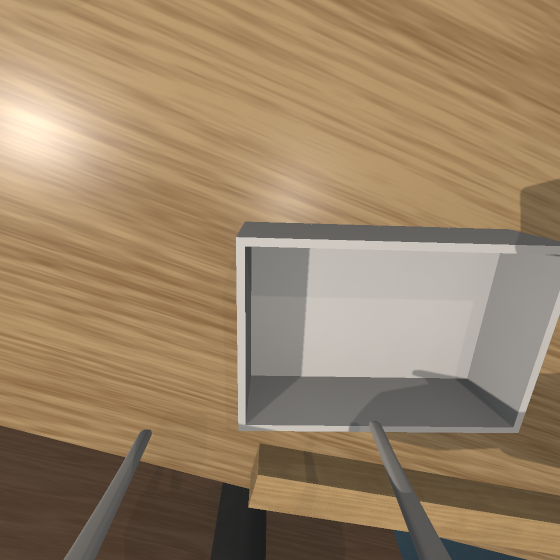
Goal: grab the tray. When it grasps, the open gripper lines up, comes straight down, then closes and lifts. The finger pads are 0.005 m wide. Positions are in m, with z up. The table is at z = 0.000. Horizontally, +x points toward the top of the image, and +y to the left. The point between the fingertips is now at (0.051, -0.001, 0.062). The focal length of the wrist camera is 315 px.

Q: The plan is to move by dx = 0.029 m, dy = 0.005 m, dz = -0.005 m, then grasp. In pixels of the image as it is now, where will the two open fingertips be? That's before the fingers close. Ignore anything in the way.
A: (136, 376) and (361, 368)

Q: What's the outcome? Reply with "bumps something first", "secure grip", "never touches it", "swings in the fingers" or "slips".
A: never touches it

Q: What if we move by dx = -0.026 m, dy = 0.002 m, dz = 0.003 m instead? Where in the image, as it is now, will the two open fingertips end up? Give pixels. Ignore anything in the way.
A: (152, 476) and (361, 468)

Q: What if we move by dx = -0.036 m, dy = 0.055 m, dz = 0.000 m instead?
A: (54, 488) and (259, 480)

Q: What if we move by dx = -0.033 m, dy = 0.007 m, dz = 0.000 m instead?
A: (147, 483) and (350, 474)
